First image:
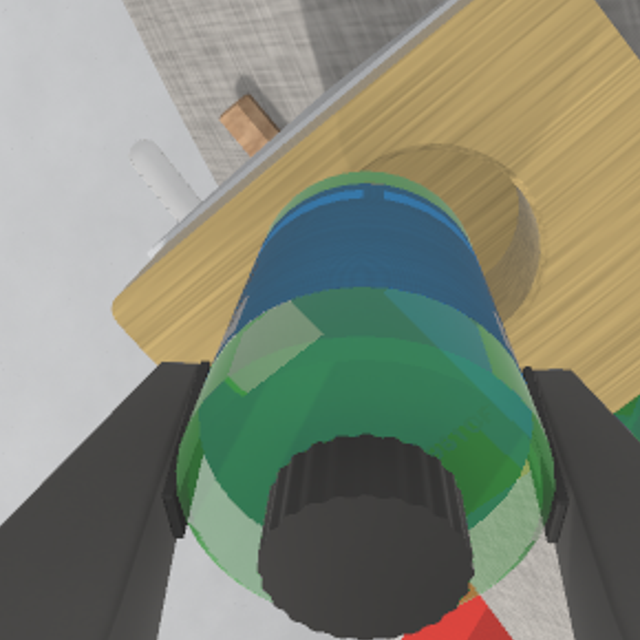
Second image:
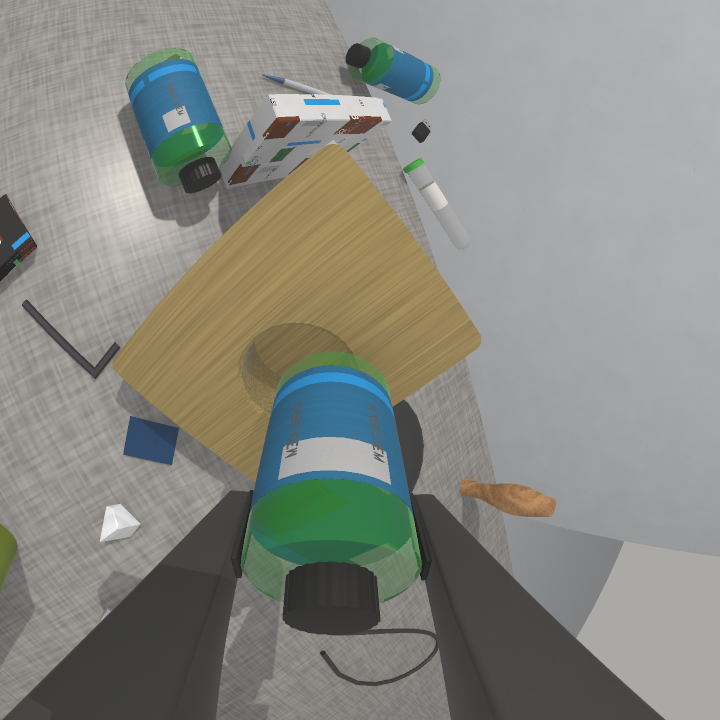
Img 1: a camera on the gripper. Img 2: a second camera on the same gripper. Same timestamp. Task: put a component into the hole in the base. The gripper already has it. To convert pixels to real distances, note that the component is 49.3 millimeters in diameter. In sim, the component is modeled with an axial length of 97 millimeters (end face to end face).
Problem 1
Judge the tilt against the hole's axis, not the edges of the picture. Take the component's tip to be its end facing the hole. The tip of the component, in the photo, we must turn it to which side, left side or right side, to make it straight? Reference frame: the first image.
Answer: right
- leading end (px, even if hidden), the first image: (367, 272)
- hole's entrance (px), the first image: (434, 256)
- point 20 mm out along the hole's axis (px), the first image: (437, 287)
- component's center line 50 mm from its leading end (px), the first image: (366, 379)
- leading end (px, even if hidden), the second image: (333, 398)
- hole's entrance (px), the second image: (297, 379)
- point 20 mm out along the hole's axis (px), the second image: (295, 405)
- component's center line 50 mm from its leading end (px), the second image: (331, 487)
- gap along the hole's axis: 14 mm
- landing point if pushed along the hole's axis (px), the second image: (332, 380)
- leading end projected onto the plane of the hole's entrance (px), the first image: (370, 251)
